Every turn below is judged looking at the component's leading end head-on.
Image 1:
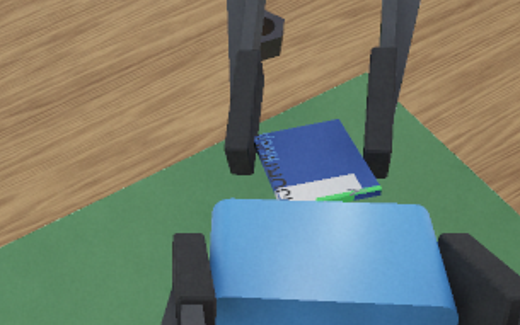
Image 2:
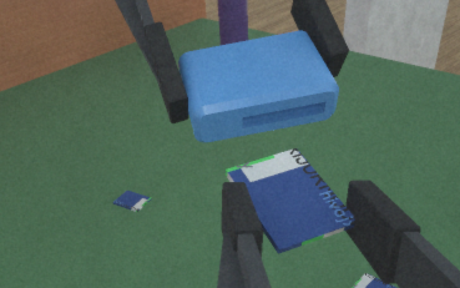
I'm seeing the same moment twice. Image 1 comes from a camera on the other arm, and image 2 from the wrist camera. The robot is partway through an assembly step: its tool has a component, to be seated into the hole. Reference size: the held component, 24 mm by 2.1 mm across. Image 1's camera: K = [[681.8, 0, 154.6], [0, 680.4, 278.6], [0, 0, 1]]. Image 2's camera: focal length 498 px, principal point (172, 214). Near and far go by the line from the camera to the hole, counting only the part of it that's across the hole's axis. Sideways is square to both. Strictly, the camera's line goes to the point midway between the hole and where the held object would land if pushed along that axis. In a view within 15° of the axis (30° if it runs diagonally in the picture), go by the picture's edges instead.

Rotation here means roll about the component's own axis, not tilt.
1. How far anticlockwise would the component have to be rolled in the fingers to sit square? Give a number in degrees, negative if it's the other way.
0
